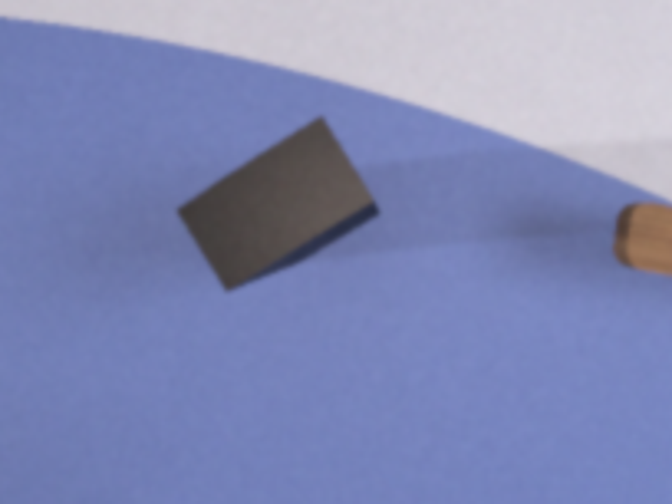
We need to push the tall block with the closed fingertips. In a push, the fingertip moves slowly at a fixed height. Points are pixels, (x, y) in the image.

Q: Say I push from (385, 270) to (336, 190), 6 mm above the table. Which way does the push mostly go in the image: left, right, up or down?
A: up

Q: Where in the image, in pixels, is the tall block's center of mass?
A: (307, 211)

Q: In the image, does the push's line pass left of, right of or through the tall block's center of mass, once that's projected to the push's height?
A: Right of it

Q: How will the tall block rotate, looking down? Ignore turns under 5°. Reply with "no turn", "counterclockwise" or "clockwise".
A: counterclockwise
